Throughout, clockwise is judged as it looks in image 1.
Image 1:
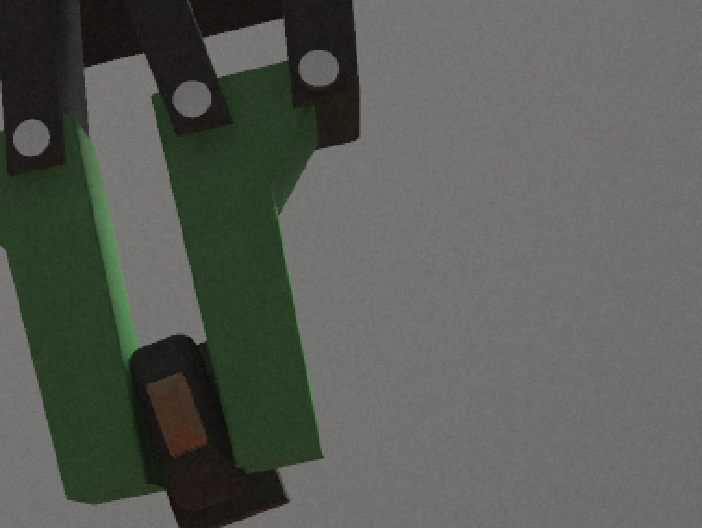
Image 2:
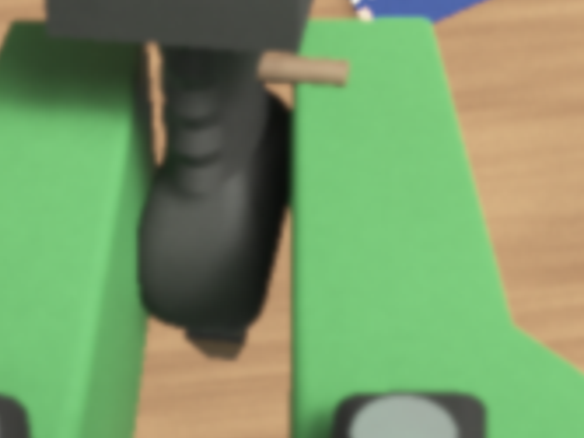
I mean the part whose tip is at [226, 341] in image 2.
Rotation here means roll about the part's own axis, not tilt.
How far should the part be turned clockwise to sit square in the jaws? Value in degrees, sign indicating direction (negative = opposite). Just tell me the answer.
8.2
